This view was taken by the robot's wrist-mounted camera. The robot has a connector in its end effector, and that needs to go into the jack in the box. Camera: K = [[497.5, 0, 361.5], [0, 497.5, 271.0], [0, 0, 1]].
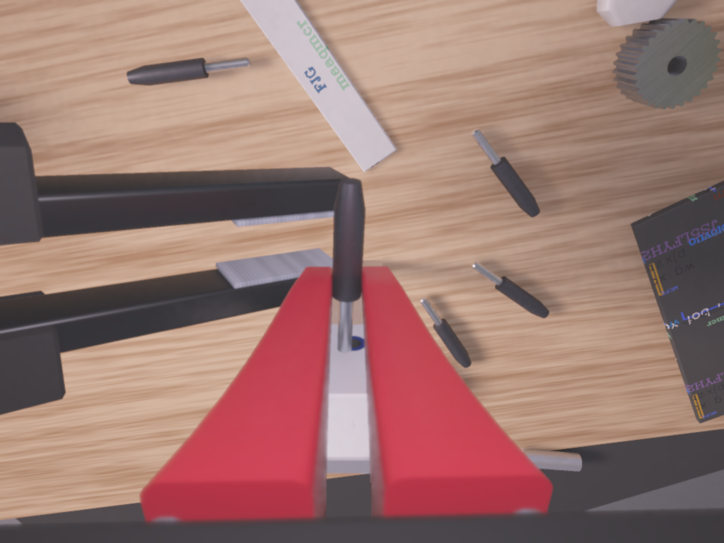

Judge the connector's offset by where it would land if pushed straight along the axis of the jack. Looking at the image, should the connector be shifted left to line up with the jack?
No
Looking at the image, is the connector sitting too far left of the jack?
Yes
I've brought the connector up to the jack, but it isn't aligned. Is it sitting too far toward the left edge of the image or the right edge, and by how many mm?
The left edge, 2.5 mm
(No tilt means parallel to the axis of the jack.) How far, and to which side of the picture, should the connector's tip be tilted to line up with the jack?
2.3° to the right
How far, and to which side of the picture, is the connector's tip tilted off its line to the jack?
2.3° to the left
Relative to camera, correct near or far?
Far
